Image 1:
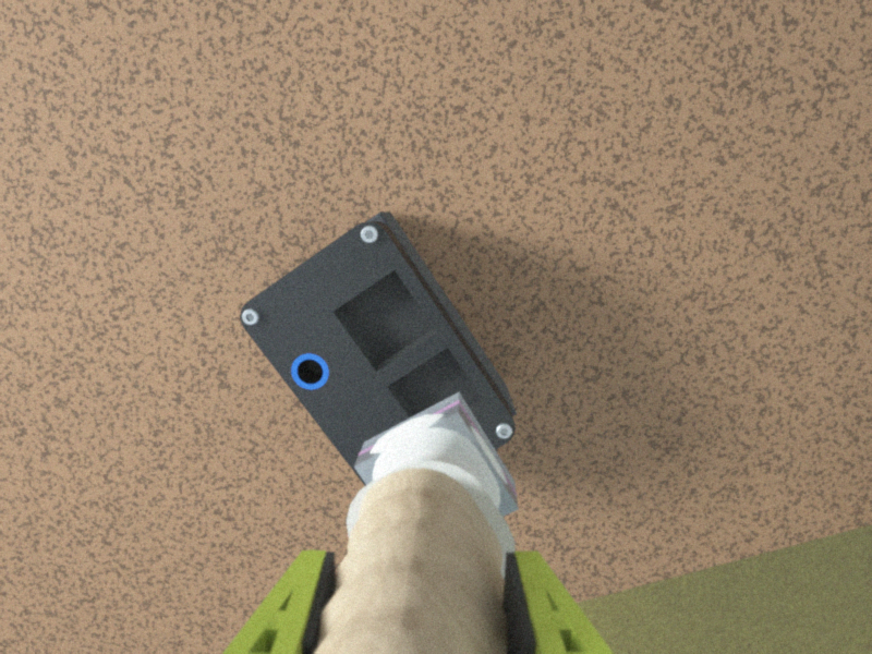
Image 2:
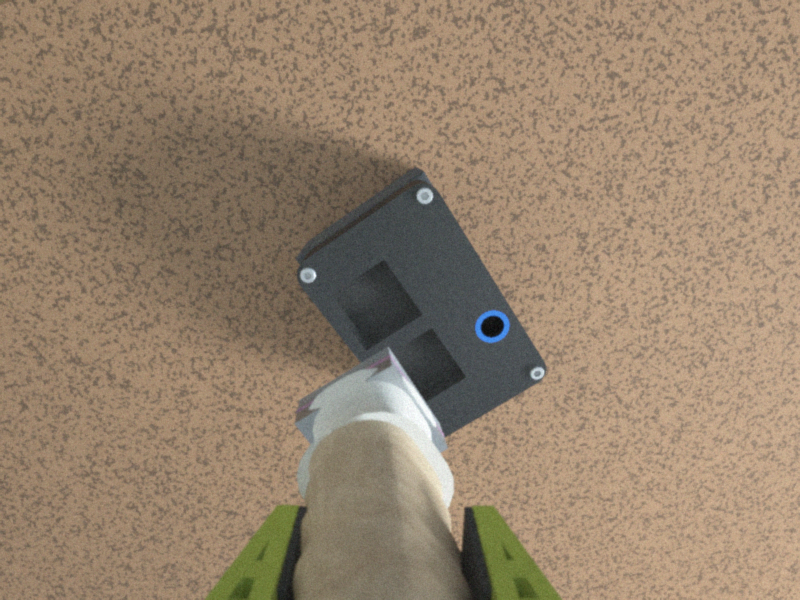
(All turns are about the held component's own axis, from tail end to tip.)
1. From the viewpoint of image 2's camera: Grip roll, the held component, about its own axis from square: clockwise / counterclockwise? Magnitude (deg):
32° counterclockwise
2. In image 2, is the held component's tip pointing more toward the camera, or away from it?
Away
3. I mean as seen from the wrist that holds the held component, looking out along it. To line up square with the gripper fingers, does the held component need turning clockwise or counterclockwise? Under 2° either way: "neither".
Clockwise
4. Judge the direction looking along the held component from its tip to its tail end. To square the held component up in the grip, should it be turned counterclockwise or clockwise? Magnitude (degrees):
32° counterclockwise
